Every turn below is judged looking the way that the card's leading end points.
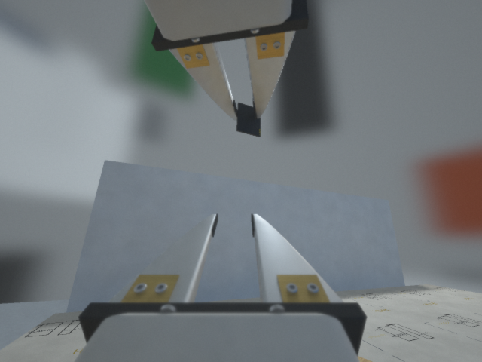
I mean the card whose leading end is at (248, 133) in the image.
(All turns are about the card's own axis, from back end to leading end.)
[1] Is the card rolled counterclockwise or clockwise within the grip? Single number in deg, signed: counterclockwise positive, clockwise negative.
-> +31

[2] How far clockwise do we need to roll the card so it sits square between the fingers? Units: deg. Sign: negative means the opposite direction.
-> +31
